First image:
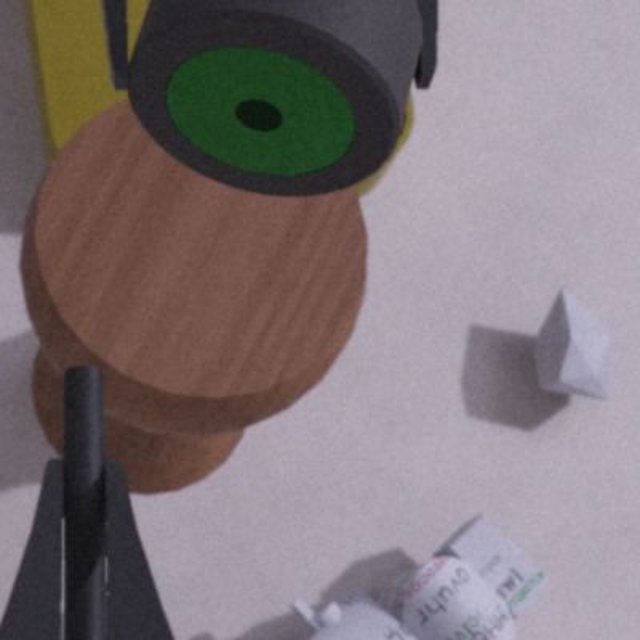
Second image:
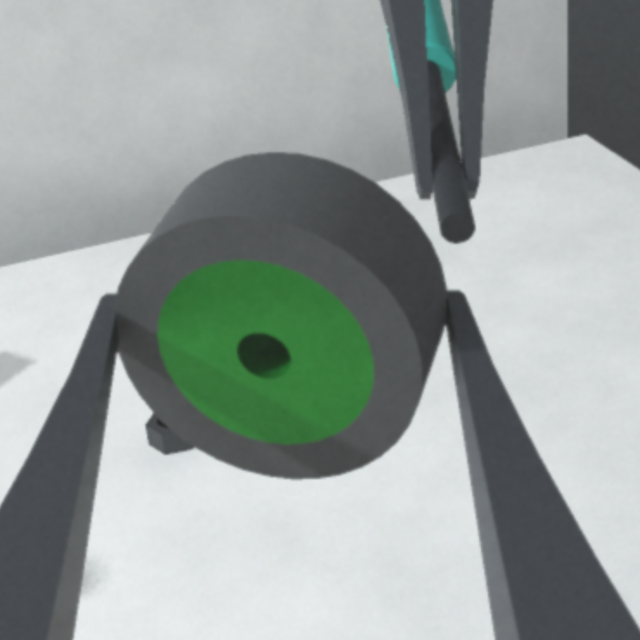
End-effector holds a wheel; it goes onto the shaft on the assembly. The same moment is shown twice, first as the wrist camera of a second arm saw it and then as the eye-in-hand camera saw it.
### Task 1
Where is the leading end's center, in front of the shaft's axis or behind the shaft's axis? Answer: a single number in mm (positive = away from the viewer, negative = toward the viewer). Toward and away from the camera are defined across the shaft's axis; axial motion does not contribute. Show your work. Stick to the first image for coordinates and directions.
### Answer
The first image: leading end at [258, 115], shaft at [83, 374]
The second image: leading end at [301, 283], shaft at [457, 228]
Let g be the gap along the axis, d the offset away from the first image's camera, and s the offset to the right in the first image
s ≈ 27.3 mm
In the first image it looks 38.1 mm out along the axis: 0.91 g - 0.41 d + 0.03 s = 38.1
In the second image it looks 3.0 mm out along the axis: 0.53 g + 0.81 d - 0.26 s = 3.0
Solving: g = 36.0 mm, d = -11.1 mm
Answer: -11.1

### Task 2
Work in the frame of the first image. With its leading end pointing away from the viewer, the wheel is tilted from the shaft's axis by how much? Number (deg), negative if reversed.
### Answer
-2
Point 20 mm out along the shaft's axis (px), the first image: [82, 255]
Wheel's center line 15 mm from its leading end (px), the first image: [282, 36]
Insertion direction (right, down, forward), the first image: [0.02, 0.94, -0.34]
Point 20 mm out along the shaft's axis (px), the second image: [471, 296]
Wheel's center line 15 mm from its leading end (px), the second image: [269, 345]
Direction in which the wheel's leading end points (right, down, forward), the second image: [0.26, -0.55, 0.79]
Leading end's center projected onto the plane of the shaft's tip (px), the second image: [299, 159]
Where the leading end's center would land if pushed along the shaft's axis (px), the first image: [272, 333]
